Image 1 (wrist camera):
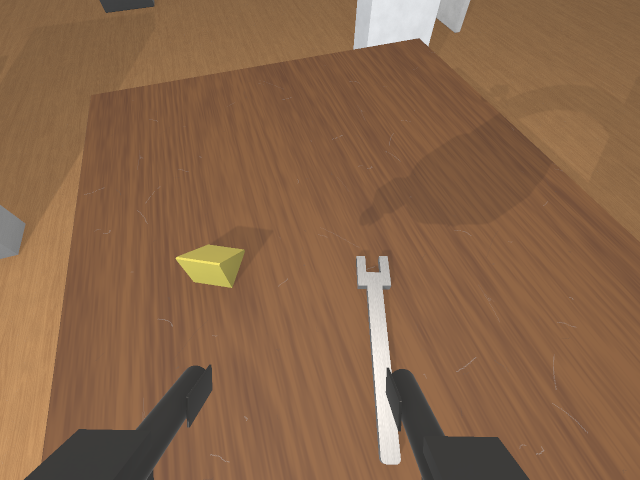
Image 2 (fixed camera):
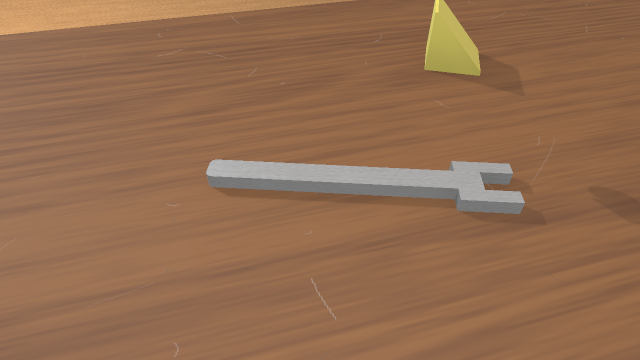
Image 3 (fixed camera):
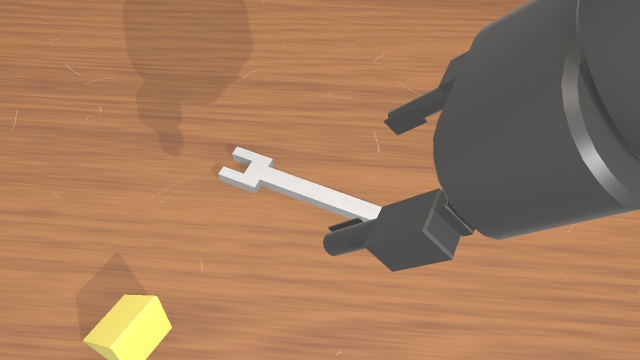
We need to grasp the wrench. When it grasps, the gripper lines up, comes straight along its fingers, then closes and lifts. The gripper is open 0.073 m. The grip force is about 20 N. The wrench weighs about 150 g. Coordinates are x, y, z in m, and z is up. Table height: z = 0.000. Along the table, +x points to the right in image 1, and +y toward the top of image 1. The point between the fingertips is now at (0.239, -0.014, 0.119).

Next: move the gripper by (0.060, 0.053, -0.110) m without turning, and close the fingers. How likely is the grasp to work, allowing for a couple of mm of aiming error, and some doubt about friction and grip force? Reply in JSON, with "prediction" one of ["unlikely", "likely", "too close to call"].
{"prediction": "likely"}

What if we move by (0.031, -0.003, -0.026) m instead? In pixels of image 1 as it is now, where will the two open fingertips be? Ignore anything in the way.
(291, 392) and (442, 395)

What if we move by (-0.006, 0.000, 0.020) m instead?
(178, 367) and (377, 370)

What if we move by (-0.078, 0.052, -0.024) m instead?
(106, 288) and (232, 289)

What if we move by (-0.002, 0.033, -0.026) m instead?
(234, 322) and (366, 324)

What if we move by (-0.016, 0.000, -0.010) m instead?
(184, 381) and (347, 384)

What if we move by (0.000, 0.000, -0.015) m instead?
(221, 382) and (380, 385)

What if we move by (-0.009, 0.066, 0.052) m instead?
(181, 174) and (366, 176)

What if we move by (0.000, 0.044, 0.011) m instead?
(223, 272) and (378, 274)
